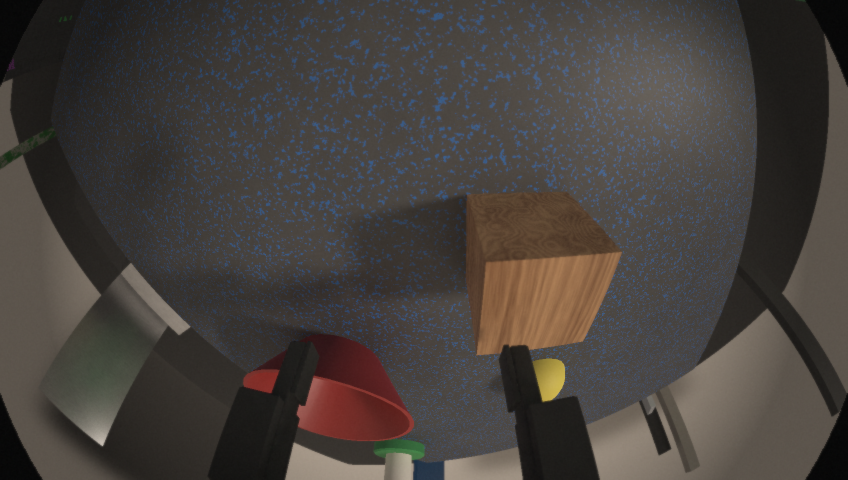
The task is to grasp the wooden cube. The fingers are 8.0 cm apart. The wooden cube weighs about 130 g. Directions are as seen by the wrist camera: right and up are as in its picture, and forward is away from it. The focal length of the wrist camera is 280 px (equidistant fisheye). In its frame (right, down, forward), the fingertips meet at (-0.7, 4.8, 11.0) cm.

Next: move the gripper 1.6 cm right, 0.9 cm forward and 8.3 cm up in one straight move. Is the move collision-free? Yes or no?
No

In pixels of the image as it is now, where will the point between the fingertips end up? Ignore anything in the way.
(444, 160)
